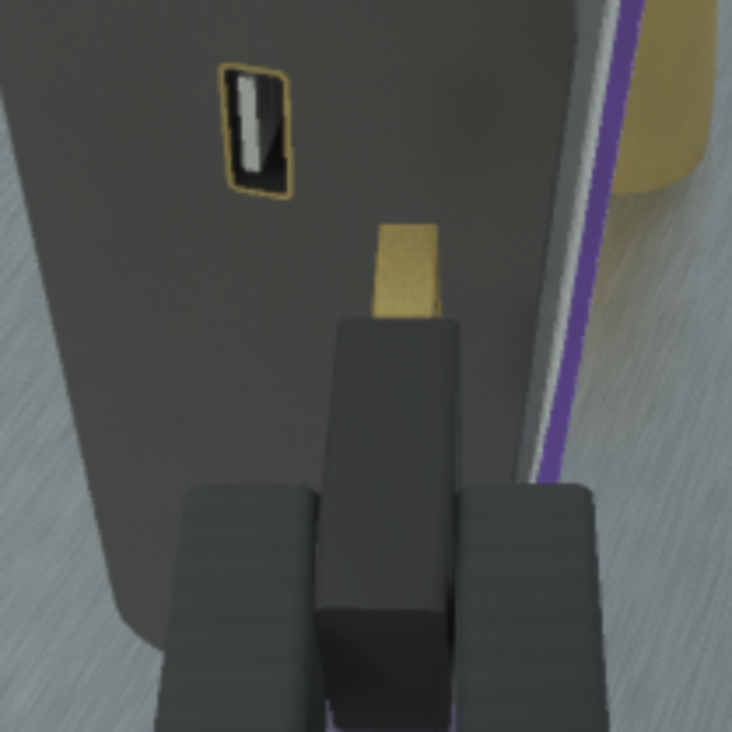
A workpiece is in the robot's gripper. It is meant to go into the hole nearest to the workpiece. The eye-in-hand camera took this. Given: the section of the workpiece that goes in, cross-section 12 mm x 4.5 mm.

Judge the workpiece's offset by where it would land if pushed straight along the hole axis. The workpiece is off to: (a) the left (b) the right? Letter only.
b
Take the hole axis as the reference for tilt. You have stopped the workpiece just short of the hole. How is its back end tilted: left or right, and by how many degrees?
Right, 10°
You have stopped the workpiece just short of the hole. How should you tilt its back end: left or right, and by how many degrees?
Left, 10°
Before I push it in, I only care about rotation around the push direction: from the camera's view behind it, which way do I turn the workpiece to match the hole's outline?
Clockwise
